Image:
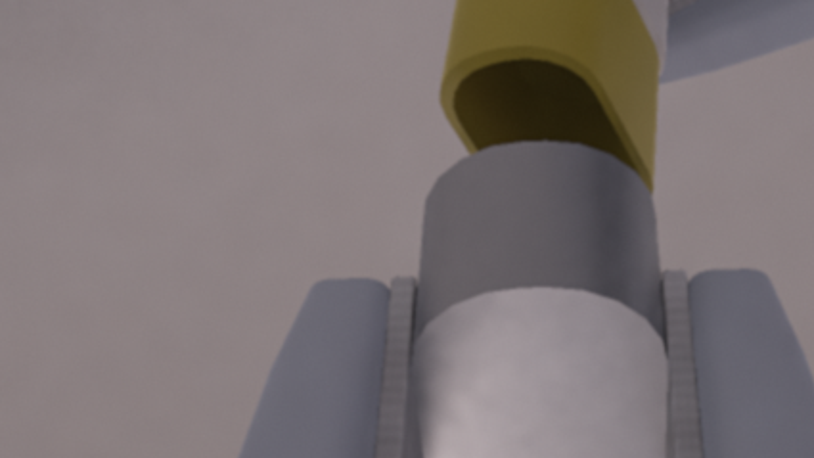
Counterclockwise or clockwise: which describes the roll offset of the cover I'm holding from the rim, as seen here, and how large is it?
Clockwise, 20°.
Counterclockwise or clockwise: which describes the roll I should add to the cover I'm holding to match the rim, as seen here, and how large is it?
Counterclockwise, 20°.
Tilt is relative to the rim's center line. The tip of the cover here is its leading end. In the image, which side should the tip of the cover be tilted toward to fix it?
Right
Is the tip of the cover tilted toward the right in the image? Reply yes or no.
no
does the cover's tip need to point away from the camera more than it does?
no
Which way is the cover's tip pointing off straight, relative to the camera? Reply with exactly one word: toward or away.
away
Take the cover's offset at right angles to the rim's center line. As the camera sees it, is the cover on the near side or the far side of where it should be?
the far side
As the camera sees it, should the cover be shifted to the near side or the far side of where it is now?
the near side
